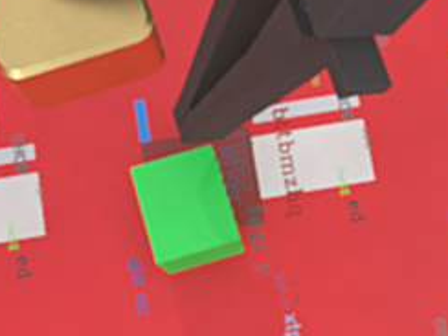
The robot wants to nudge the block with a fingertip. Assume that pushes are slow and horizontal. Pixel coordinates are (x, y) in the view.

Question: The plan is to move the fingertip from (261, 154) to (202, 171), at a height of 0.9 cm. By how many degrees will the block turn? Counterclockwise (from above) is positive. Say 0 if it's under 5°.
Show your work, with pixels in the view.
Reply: In the view, it goes mostly left.
The center of mass is at (189, 211). Projected to the push's height, it's at (192, 215).
The push's line passes above the center of mass.
Pushing left, above the center of mass, turns it counterclockwise.
Answer: 22
